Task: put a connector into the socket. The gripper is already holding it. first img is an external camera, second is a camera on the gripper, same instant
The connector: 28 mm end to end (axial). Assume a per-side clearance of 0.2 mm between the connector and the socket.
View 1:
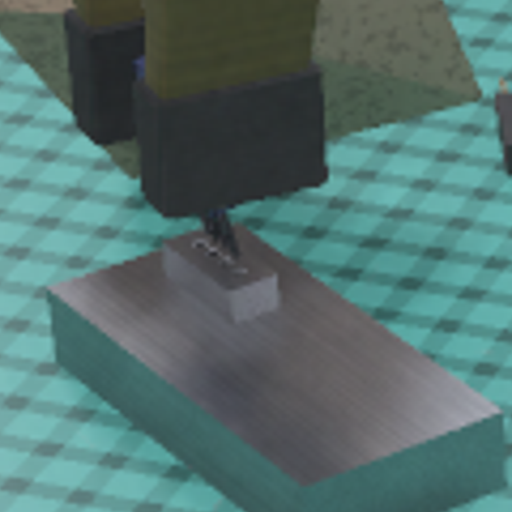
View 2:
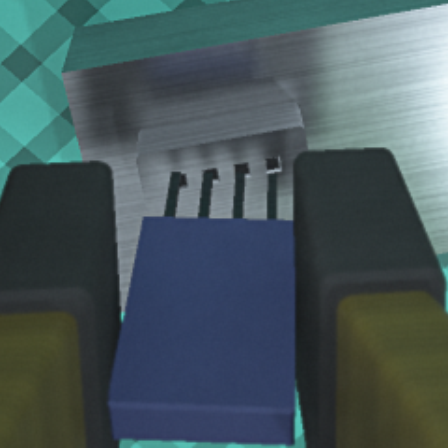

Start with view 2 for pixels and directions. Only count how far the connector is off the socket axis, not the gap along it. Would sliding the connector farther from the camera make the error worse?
No
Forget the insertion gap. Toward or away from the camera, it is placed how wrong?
Too much toward the camera
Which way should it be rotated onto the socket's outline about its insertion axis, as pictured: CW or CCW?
CCW
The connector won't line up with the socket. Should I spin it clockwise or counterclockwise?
Spin it 8° counterclockwise.
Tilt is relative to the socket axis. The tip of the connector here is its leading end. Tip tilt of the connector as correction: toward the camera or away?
As correction, the tip should be tilted 10° away from the camera.
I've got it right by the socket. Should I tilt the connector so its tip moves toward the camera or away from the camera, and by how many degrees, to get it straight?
Tip away from the camera, 10°
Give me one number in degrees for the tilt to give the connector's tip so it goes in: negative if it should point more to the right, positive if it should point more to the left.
+7°
